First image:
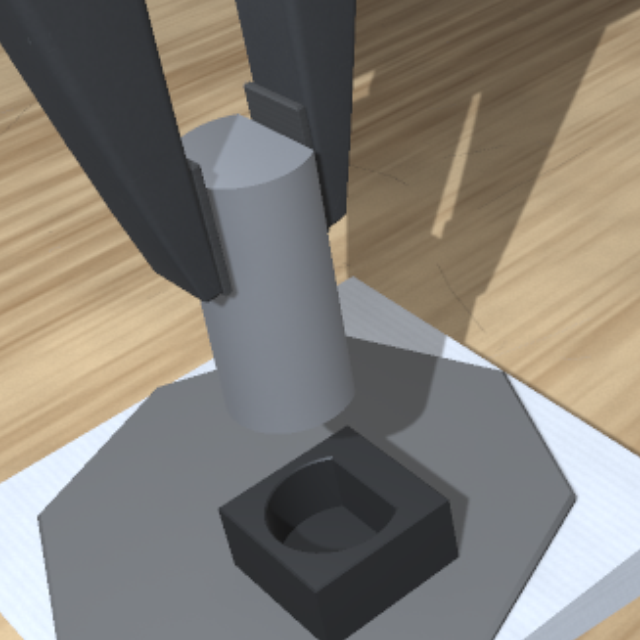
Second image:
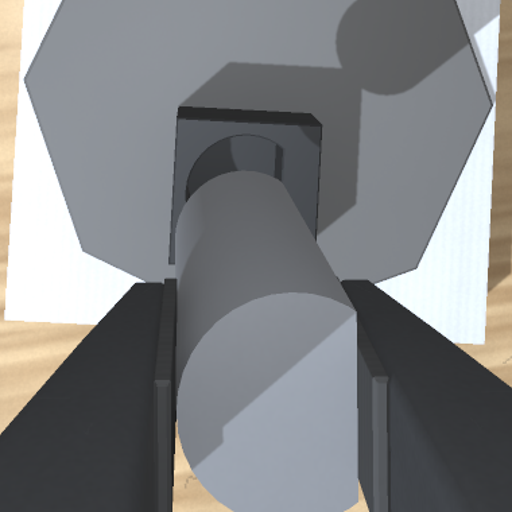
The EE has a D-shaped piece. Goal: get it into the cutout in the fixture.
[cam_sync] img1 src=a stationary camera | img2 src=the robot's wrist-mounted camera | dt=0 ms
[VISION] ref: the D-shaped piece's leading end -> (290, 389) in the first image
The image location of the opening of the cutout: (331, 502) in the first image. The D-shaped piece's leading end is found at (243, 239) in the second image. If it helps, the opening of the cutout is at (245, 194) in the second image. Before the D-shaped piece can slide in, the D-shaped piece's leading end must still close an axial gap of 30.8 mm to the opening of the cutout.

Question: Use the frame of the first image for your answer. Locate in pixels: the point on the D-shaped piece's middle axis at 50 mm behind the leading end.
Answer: (243, 157)

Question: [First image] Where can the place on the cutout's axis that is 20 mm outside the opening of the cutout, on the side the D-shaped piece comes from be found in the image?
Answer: (313, 427)

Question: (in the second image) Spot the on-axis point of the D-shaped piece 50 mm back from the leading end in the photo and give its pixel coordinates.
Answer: (289, 400)

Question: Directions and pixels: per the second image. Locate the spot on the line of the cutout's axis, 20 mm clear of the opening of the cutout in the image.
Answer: (253, 223)

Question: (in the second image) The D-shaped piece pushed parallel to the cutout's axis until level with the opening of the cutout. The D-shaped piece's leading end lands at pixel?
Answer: (234, 192)

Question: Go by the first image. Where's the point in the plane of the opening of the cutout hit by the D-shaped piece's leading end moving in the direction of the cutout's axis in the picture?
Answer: (320, 508)

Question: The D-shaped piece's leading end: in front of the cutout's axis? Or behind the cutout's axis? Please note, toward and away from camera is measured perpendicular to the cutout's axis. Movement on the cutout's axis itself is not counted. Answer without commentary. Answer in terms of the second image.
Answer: In front

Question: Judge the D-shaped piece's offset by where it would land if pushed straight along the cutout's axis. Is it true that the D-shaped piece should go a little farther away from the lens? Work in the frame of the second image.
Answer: Yes

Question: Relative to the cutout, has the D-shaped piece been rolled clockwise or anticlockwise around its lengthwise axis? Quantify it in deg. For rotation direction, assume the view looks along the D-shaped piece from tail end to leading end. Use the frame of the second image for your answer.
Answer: Anticlockwise, 4°

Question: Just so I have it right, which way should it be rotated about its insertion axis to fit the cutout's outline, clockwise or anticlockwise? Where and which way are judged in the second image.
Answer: Clockwise

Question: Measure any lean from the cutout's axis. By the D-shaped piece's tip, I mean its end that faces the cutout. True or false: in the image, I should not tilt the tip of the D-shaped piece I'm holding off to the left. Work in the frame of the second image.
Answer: True

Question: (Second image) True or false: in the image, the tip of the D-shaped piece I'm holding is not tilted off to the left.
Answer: False
